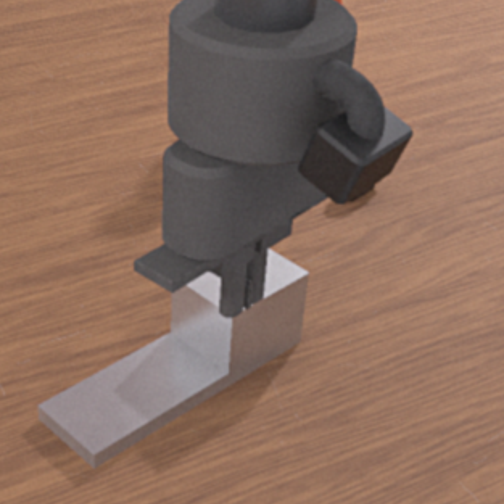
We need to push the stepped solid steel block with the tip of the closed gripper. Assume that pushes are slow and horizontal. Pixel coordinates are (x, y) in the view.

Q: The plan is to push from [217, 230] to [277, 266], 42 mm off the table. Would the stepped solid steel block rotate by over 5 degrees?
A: Yes
